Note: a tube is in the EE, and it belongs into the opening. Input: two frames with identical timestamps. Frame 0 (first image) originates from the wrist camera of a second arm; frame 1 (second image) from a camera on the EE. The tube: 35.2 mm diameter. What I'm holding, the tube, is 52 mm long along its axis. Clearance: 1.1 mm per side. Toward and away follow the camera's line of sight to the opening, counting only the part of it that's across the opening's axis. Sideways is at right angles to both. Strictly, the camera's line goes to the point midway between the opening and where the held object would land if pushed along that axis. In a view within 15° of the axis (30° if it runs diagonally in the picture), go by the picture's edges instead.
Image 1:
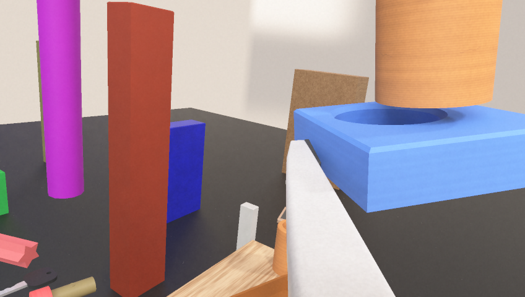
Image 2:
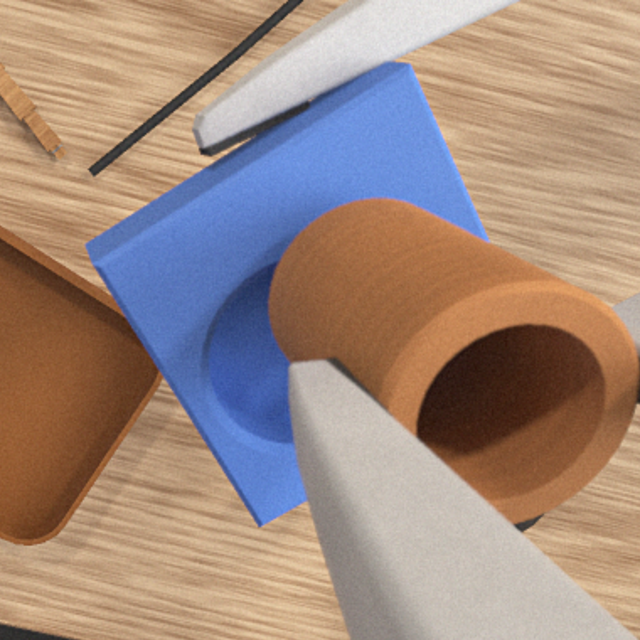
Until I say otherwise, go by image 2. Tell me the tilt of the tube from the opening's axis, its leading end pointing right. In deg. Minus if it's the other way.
-0.2

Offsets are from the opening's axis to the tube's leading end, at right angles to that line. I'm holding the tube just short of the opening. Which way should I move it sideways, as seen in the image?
Left.

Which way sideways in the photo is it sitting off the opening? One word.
right

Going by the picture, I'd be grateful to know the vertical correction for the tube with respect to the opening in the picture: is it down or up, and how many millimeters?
Down, 14 mm

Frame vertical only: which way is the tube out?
Toward the top

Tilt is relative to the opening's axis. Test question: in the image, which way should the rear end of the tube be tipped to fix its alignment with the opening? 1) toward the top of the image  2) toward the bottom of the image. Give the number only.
1

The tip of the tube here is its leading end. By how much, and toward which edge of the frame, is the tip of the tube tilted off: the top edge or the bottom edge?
1.6° toward the top edge

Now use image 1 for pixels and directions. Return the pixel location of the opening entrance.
(385,112)

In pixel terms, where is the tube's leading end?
(429,98)

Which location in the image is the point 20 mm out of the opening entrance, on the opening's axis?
(387,57)

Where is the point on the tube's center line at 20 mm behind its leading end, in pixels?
(433,36)

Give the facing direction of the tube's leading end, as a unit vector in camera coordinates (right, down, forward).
[0.08, 0.96, 0.28]

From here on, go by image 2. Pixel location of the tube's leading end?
(365,296)

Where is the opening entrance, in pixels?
(308,359)

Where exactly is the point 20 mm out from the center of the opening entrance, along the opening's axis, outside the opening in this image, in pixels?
(343,397)

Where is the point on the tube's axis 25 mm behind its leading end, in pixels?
(423,343)

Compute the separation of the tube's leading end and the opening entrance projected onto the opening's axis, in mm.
6

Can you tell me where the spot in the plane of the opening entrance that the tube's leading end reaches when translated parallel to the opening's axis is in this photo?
(352,287)

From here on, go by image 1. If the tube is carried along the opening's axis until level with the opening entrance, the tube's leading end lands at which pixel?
(428,117)
